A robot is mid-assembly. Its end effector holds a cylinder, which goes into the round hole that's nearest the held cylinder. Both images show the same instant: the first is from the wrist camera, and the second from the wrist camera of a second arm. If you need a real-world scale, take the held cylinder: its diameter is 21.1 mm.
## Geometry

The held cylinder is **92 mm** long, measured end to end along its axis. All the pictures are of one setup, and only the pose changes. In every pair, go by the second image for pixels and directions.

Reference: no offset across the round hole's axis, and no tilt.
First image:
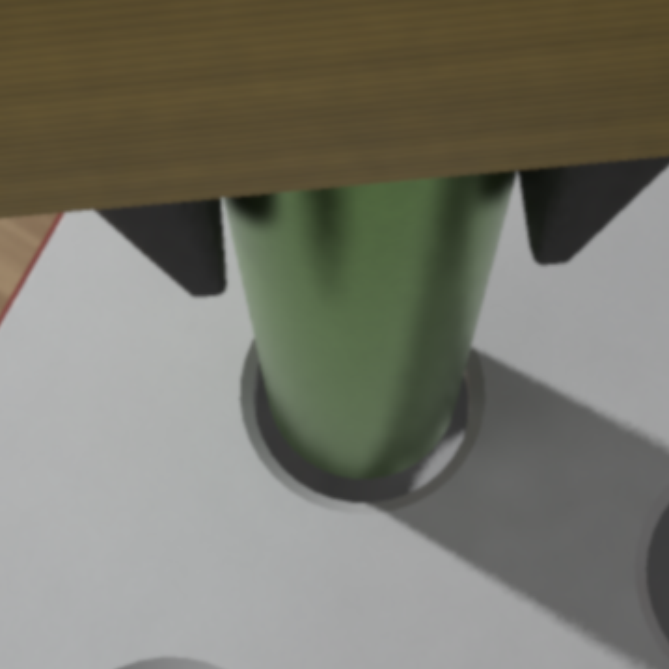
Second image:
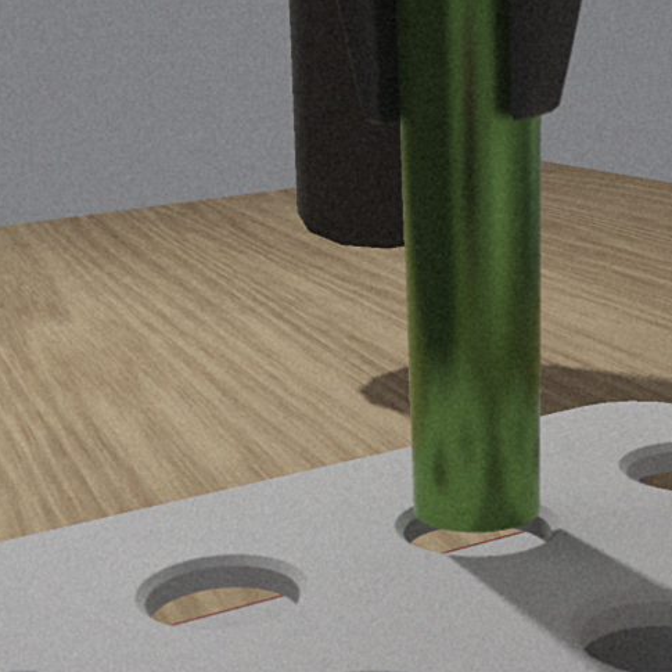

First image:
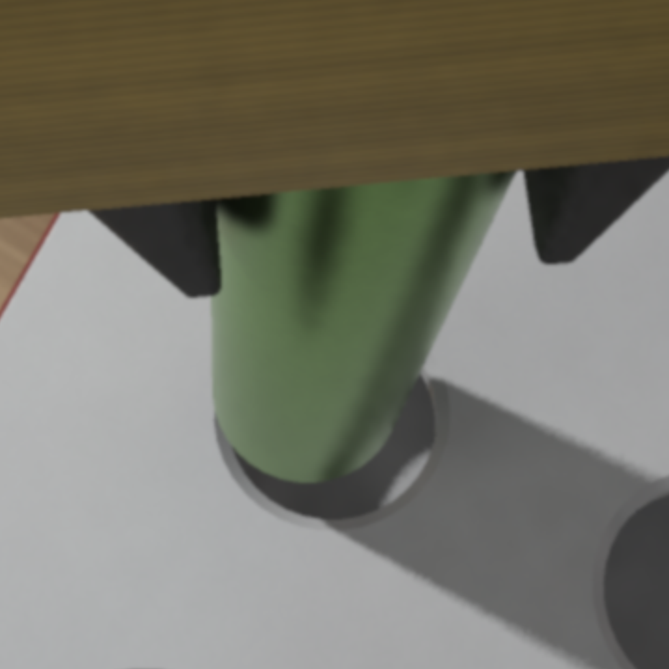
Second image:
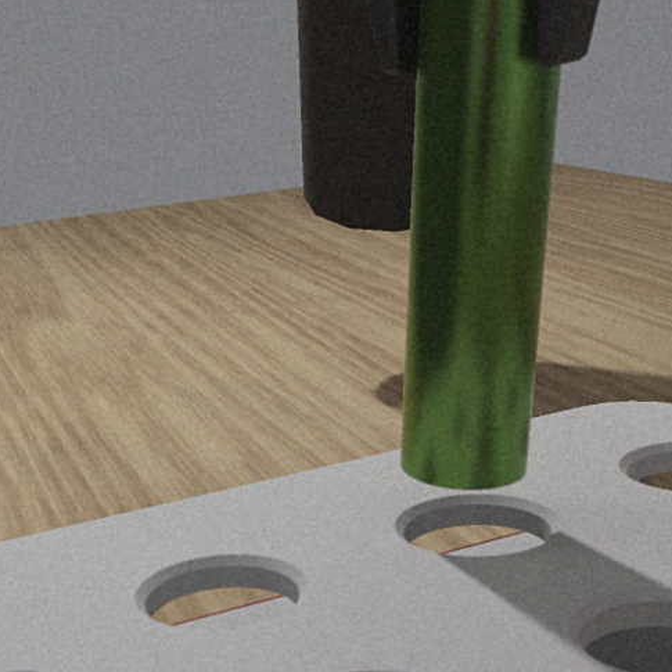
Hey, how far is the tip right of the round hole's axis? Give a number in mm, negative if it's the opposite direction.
-2.1
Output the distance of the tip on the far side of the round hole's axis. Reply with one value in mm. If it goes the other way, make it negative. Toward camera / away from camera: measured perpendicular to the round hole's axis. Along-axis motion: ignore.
1.6
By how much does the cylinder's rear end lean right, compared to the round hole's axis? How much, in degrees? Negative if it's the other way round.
4.4
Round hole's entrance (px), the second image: (476, 523)
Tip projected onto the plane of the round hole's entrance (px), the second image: (464, 519)
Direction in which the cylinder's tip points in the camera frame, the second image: [0.02, 0.92, 0.40]

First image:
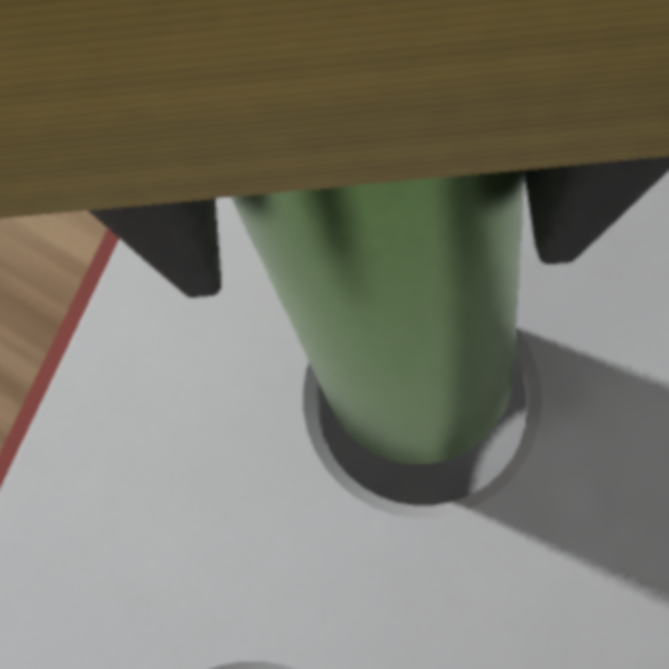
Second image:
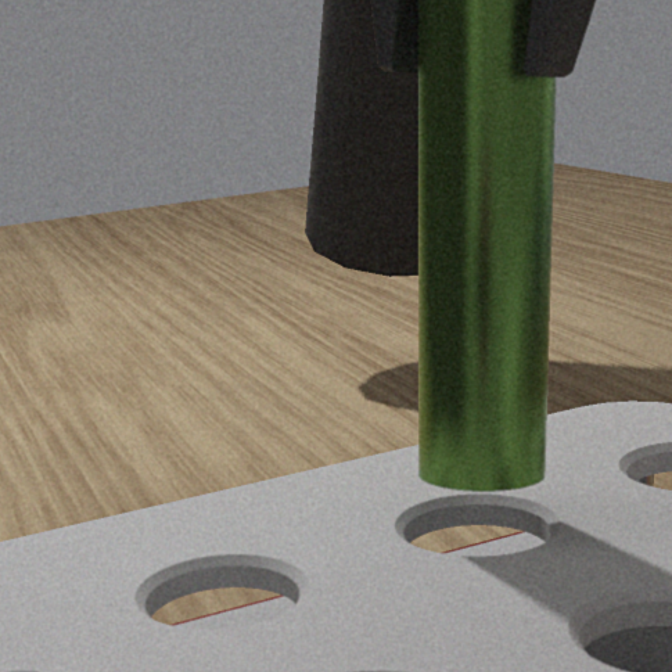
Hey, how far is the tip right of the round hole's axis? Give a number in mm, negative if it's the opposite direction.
0.9
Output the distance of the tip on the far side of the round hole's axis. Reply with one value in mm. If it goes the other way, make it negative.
1.7
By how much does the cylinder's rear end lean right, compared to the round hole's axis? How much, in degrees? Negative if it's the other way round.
1.5
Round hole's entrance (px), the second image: (476, 523)
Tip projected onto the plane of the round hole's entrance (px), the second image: (481, 519)
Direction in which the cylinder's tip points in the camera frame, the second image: [0.05, 0.96, 0.28]
